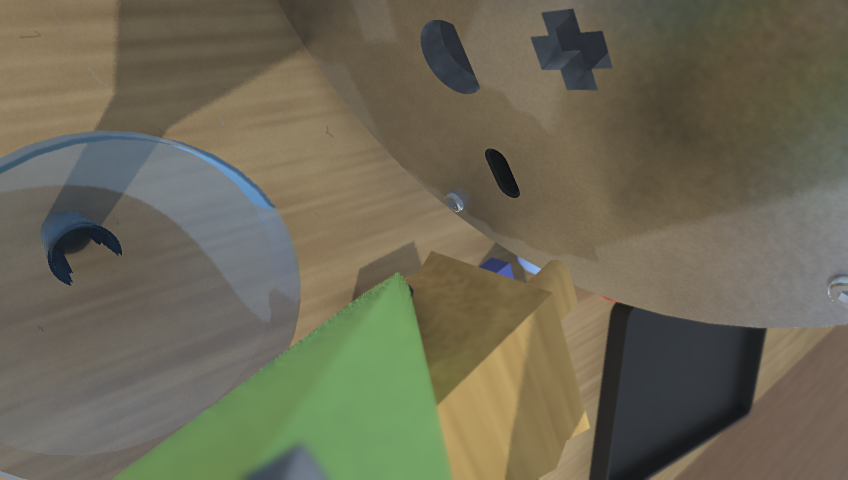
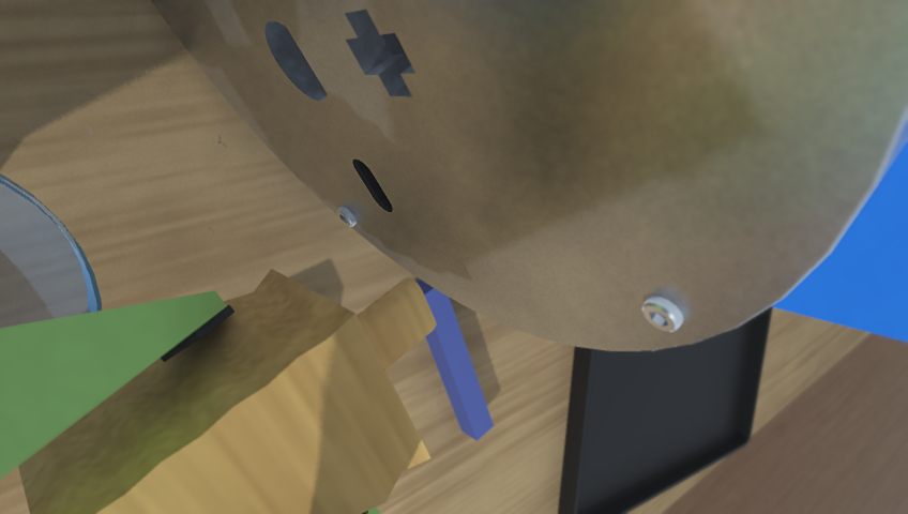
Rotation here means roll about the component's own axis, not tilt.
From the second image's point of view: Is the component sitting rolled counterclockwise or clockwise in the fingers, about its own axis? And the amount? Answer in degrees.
Clockwise, 24°
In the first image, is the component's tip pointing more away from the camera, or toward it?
Away
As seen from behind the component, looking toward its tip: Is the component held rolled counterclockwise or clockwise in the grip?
Clockwise
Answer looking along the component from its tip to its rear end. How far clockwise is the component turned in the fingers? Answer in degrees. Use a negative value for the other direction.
-24
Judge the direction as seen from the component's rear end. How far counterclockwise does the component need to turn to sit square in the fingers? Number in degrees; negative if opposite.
24
